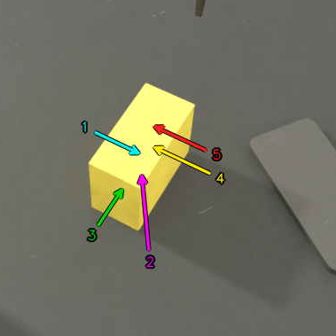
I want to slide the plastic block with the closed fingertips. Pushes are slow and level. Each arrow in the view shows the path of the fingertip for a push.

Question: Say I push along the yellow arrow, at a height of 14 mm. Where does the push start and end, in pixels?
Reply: From [209, 173] to [155, 147]

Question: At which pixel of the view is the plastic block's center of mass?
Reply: [142, 156]

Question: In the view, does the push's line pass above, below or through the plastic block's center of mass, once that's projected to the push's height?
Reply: Above it

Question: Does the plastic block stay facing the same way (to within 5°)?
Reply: No
